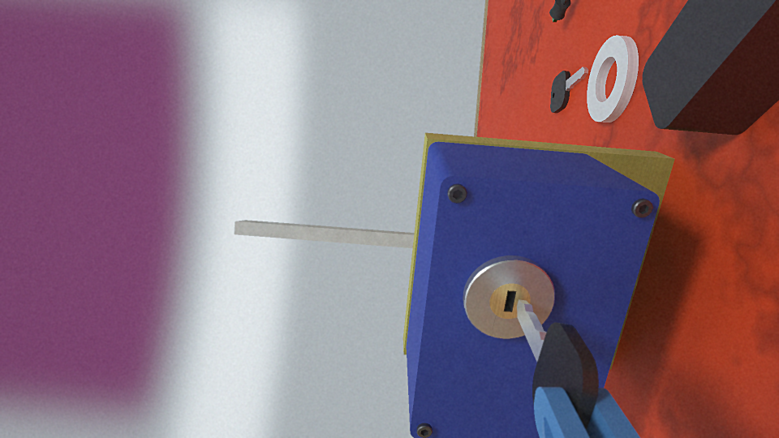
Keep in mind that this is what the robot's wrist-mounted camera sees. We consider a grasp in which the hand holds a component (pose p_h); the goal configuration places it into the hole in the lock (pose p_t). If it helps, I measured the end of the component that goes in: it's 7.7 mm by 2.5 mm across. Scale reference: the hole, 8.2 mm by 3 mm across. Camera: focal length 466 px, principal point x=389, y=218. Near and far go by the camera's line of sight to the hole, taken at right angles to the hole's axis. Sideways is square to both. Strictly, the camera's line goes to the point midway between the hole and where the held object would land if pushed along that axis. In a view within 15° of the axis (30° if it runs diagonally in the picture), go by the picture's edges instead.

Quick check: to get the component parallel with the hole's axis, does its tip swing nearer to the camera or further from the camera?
nearer
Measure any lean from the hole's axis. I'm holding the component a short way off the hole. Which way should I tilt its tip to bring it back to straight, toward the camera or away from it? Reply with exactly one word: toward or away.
toward
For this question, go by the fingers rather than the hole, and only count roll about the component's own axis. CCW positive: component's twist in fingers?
-9°
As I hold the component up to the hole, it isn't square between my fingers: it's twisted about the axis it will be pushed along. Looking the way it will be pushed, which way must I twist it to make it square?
Counterclockwise
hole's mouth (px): x=509, y=301
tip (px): x=521, y=303
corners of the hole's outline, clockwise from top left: x=507, y=290, x=516, y=291, x=512, y=312, x=503, y=311
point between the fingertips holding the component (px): x=565, y=397
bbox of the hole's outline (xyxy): [503, 290, 516, 312]
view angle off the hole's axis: 33 deg
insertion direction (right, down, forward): [0.01, -0.35, 0.94]
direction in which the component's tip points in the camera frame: [0.03, -0.32, 0.95]
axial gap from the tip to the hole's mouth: 1.3 mm
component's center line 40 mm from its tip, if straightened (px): x=562, y=385
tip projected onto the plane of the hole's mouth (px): x=520, y=301
